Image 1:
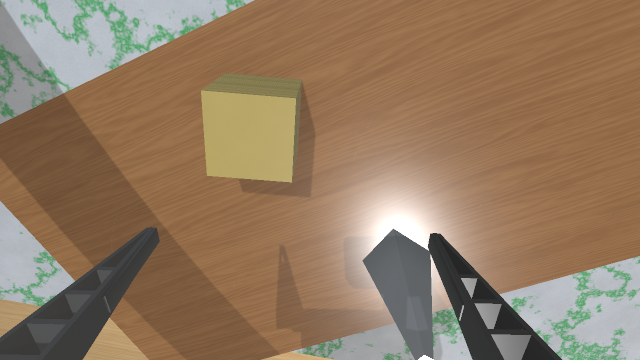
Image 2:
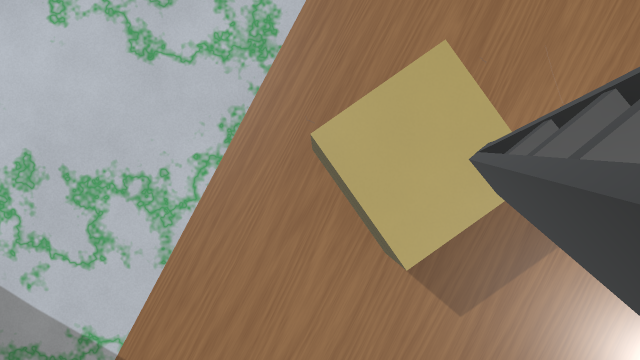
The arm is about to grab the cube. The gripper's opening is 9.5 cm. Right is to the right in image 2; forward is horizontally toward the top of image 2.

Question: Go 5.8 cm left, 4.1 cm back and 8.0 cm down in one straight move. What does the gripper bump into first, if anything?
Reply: Nothing
